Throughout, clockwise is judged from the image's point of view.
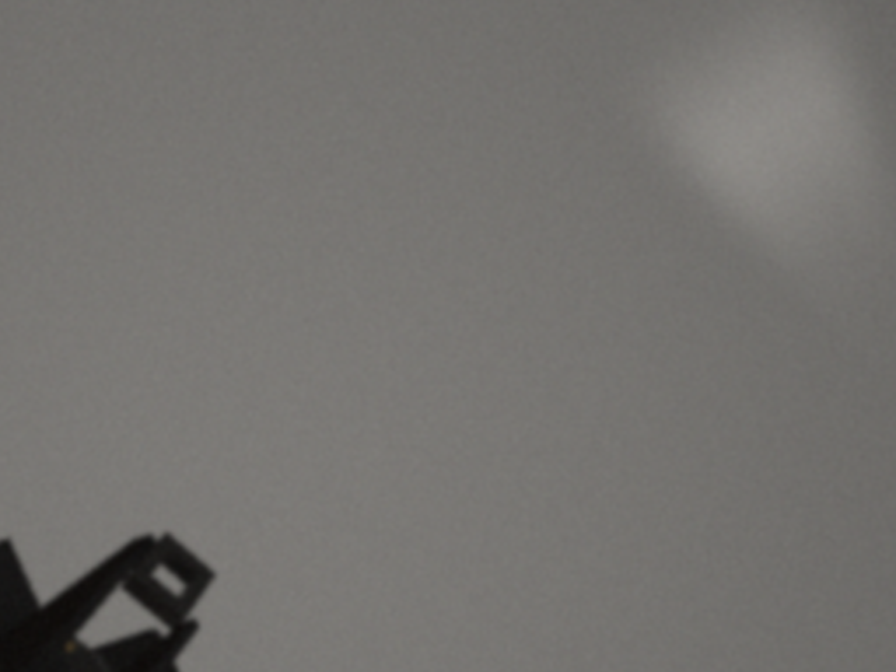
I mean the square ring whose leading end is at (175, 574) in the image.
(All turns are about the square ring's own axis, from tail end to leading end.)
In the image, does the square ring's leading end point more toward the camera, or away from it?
toward

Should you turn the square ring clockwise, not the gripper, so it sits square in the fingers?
yes
